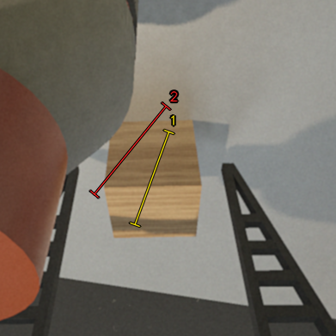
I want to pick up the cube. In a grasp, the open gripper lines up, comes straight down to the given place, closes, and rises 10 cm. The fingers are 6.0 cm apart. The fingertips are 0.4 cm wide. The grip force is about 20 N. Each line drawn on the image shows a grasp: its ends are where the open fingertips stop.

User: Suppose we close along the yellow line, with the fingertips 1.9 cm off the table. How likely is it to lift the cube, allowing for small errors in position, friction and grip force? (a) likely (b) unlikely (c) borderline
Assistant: a
